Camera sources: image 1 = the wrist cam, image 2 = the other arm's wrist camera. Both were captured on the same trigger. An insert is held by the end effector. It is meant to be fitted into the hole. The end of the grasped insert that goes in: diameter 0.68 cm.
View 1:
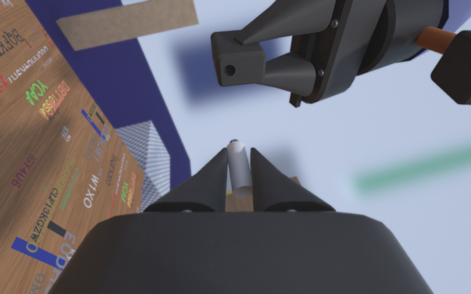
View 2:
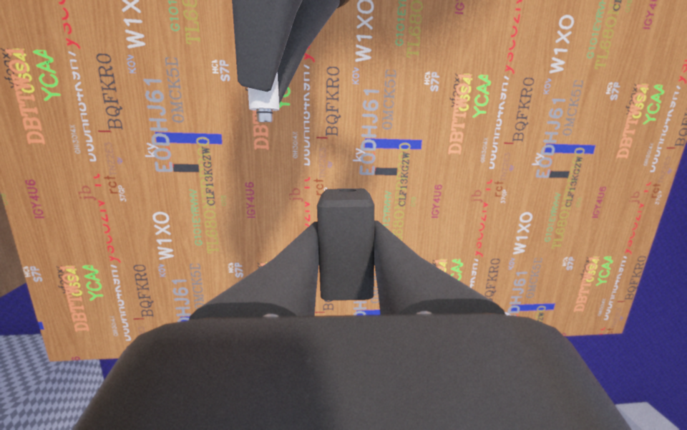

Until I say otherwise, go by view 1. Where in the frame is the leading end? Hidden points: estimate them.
(234, 142)

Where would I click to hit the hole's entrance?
(229, 70)

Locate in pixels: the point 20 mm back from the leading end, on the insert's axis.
(238, 166)

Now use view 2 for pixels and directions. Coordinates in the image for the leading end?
(265, 122)

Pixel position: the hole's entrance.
(347, 190)

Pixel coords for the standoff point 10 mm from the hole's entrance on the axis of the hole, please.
(347, 166)

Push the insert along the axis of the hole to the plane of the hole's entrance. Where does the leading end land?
(270, 190)

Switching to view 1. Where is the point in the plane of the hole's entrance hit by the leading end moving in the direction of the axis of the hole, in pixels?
(227, 115)

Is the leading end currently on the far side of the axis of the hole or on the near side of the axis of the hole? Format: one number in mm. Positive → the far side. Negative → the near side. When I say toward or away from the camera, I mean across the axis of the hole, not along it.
32.8

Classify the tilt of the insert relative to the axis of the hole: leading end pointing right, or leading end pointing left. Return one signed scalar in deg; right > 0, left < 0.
2

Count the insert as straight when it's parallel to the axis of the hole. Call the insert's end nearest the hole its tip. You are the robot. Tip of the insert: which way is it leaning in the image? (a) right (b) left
a

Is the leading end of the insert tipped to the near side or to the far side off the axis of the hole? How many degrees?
1° to the far side

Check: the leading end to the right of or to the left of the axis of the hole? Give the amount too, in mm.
8.5 mm left

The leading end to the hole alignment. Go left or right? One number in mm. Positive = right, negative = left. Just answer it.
8.5

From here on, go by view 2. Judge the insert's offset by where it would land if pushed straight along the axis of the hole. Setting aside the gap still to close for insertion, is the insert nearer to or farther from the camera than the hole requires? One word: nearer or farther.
farther

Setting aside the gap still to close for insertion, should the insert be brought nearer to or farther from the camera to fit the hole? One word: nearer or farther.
nearer
